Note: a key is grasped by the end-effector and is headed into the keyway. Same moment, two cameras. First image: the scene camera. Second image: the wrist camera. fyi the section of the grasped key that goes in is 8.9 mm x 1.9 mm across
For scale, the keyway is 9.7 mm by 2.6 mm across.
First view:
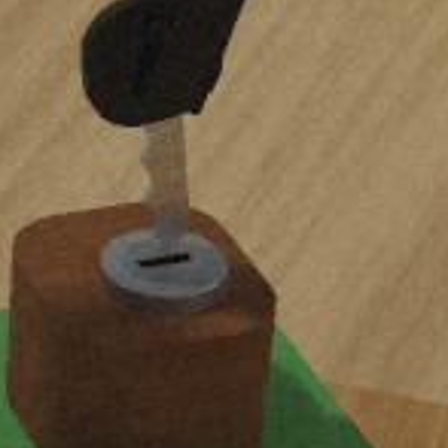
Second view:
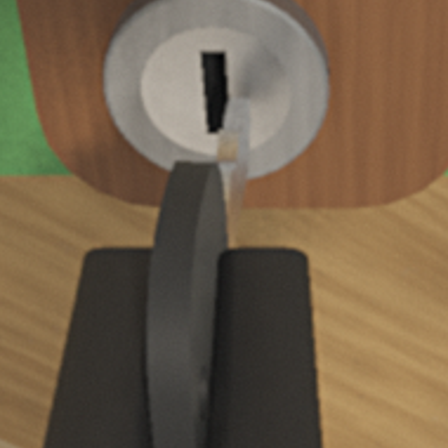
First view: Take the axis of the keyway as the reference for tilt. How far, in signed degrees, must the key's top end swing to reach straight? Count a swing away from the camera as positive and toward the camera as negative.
+5°
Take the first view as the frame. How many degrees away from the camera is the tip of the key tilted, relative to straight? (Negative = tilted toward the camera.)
5°
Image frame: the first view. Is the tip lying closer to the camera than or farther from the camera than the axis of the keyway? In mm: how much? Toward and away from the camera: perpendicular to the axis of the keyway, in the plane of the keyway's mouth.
3 mm farther
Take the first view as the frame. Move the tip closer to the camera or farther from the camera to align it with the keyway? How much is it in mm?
3 mm closer
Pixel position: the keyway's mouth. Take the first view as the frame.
x=164, y=260
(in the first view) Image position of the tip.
x=165, y=245
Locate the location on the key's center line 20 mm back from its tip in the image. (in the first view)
x=159, y=152
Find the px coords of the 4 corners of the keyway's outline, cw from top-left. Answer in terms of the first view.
x=135, y=261, x=187, y=253, x=192, y=260, x=141, y=268
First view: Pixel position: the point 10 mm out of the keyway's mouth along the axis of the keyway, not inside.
x=168, y=212
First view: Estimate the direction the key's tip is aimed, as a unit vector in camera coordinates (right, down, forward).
[0.07, 0.84, 0.55]
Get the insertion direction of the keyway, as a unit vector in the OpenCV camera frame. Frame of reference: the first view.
[-0.05, 0.88, 0.48]
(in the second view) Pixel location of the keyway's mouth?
x=216, y=93
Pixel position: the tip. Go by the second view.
x=241, y=110
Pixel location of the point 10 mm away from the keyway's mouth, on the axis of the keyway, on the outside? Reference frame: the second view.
x=208, y=150
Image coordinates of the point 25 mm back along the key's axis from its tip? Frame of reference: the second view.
x=214, y=237
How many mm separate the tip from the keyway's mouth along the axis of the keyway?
1 mm
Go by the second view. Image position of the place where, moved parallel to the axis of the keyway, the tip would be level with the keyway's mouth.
x=241, y=102
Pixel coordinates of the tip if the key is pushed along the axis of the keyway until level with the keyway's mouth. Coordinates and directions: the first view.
x=165, y=252
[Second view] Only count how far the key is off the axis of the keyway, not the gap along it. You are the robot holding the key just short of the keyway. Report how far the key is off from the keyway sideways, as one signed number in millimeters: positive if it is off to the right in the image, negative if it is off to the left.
+3 mm
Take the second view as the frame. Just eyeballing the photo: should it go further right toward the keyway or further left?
It should go further left.
